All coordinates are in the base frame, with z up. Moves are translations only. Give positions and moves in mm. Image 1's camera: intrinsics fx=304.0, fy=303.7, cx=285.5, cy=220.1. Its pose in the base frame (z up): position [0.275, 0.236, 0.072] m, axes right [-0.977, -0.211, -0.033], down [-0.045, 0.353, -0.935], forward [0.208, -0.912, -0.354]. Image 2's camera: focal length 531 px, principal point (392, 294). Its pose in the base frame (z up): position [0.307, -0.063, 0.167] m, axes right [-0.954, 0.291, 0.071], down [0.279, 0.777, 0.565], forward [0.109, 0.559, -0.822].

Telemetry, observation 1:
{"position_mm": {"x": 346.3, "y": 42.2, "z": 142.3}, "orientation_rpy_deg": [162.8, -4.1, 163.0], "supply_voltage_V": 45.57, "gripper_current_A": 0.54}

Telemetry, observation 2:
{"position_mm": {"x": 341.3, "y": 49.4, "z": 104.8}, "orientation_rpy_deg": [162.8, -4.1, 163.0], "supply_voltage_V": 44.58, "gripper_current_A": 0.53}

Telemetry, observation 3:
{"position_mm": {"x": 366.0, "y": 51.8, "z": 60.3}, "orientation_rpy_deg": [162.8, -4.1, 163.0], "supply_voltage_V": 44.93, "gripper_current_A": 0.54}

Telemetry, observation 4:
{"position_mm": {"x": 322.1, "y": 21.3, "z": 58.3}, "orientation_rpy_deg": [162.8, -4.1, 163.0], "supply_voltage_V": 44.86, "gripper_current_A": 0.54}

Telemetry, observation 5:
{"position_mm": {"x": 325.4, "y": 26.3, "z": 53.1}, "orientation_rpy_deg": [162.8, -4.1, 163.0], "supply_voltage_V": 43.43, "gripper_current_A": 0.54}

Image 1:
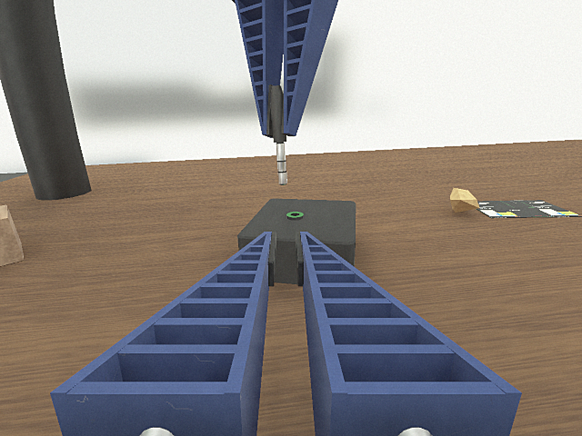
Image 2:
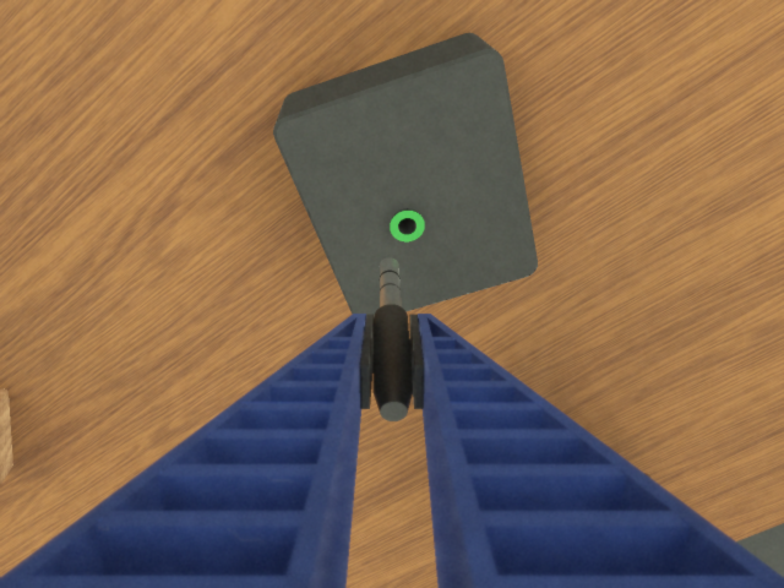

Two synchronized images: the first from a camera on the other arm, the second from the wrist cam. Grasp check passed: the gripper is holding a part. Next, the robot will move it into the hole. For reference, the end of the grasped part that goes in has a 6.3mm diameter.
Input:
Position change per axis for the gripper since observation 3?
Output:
{"x": -40.6, "y": -25.5, "z": -7.2}
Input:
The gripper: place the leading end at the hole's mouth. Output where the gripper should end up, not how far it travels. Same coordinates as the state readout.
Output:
{"x": 317.0, "y": 26.7, "z": 30.4}
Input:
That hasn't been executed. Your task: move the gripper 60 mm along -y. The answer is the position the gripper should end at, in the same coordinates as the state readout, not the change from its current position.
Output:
{"x": 325.4, "y": -33.7, "z": 53.1}
